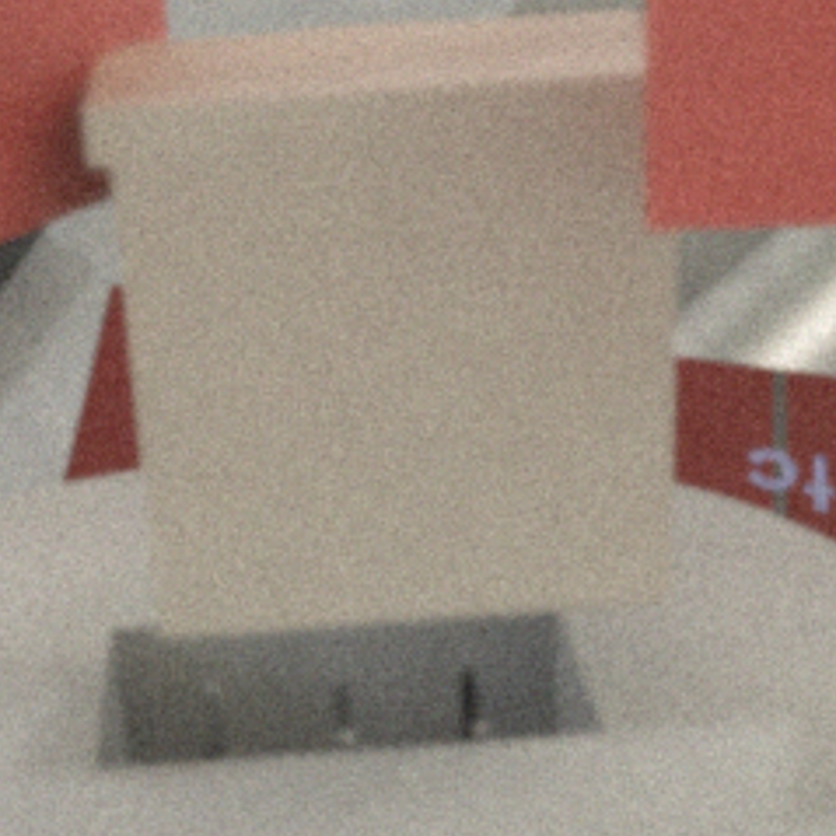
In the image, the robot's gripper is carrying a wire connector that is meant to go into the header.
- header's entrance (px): (341, 677)
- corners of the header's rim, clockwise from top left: (111, 628), (555, 598), (603, 733), (95, 769)

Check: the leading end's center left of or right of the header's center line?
right

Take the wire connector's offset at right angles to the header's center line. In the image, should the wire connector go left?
Yes

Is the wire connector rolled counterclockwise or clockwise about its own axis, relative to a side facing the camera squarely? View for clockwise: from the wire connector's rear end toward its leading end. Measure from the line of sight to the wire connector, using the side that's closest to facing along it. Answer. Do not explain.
counterclockwise
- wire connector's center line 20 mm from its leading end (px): (381, 83)
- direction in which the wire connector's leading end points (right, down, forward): [0.05, 0.87, 0.49]
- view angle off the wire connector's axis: 68.5°
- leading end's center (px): (403, 560)

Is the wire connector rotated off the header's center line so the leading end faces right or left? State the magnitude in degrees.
right, 0.2°
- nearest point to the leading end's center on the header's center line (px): (335, 564)
